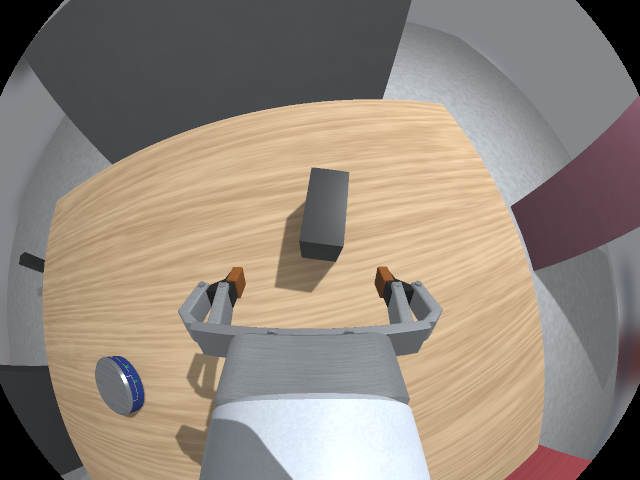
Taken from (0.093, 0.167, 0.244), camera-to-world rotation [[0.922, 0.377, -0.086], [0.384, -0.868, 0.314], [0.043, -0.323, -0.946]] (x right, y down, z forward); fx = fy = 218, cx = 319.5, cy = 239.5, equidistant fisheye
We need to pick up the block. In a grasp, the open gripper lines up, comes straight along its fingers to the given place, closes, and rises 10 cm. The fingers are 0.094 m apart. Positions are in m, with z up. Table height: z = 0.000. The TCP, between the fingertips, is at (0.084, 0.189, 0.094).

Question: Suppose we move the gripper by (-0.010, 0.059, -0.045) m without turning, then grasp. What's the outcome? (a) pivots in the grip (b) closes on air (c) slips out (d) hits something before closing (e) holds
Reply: e

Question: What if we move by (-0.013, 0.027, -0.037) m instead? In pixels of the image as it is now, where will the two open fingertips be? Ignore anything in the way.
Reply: (257, 249) and (359, 249)

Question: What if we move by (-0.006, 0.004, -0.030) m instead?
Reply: (250, 274) and (360, 274)

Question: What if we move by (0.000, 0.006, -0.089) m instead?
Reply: (269, 284) and (354, 284)

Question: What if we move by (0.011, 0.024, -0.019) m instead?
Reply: (275, 258) and (389, 258)
